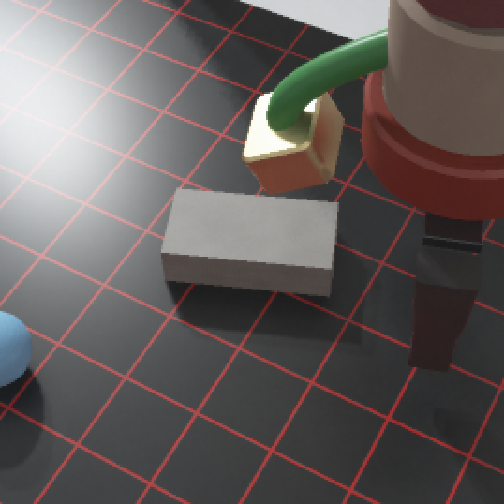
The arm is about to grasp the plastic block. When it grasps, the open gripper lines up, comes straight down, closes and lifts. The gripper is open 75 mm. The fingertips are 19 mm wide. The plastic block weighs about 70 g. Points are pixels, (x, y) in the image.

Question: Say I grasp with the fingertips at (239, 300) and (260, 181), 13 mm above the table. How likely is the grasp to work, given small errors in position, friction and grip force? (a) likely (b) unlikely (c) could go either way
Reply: a
